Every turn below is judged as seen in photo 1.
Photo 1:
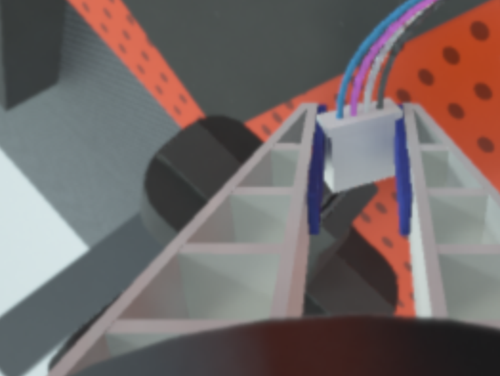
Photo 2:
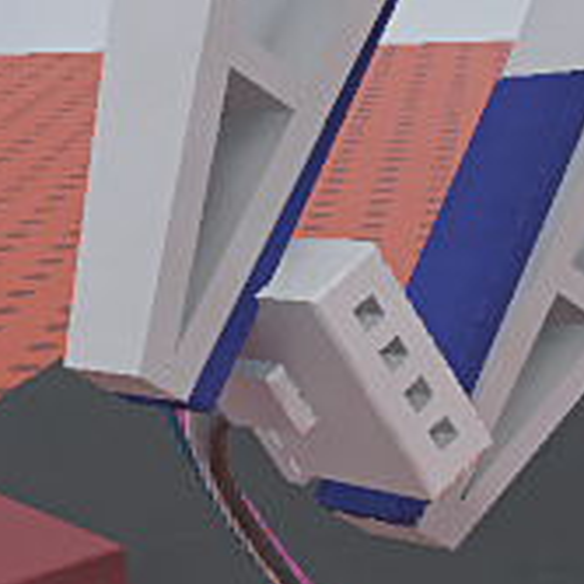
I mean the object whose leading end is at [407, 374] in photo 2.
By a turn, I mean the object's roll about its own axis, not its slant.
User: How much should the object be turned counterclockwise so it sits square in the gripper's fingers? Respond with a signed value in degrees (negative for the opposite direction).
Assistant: -25

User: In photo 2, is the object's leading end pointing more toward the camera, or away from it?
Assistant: toward
